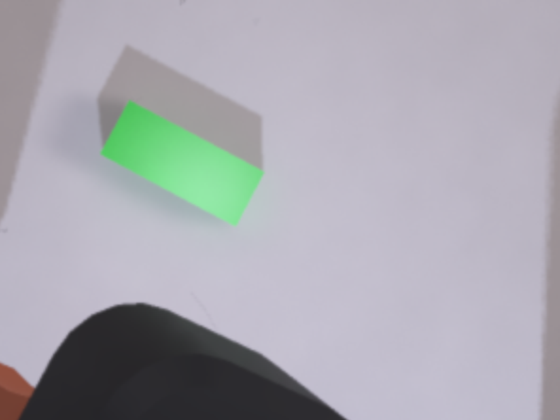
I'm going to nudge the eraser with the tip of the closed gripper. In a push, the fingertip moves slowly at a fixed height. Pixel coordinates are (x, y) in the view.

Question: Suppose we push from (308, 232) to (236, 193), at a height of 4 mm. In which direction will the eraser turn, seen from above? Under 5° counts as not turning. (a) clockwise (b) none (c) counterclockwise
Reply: b
